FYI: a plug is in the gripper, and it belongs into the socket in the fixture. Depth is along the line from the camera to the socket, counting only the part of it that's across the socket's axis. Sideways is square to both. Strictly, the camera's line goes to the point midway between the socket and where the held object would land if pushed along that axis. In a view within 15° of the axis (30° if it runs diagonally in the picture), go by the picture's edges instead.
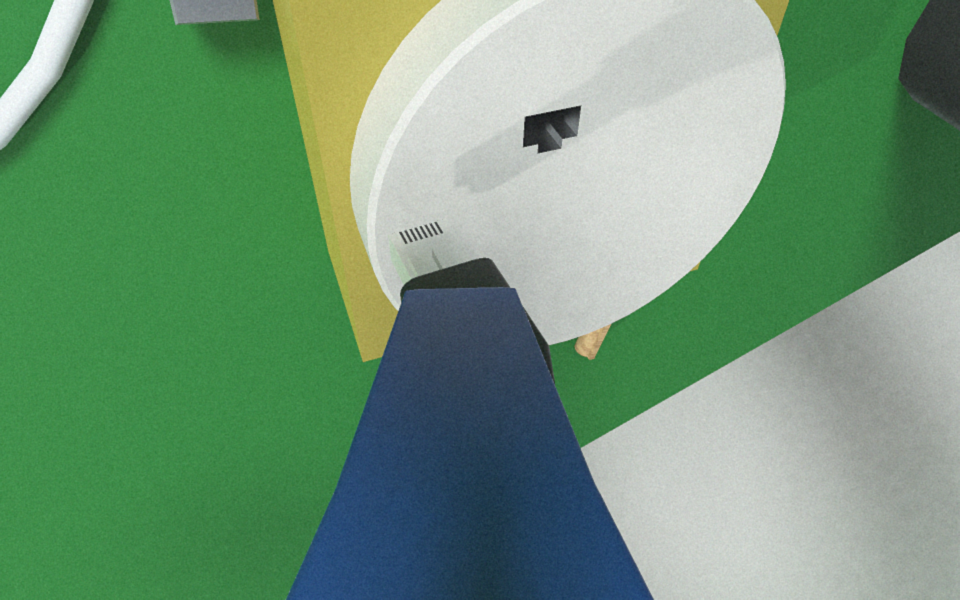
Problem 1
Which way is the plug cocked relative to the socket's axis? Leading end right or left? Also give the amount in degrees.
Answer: left, 3 deg

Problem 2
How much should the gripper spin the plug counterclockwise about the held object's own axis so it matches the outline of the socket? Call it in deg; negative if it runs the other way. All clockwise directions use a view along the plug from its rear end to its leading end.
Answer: 0

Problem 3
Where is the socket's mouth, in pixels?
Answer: (551, 126)

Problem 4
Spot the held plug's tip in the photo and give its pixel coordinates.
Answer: (418, 238)

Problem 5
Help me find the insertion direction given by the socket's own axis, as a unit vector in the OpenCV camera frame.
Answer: [-0.35, -0.69, 0.64]

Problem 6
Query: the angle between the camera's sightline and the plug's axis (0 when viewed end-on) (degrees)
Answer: 44 deg

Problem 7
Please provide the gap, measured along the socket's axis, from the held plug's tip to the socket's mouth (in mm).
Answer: 7.9 mm

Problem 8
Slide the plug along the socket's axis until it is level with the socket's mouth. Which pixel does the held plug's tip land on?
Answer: (406, 213)

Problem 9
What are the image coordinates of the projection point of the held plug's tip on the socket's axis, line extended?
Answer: (569, 148)

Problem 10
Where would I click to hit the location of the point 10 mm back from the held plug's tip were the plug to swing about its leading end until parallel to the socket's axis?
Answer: (433, 273)
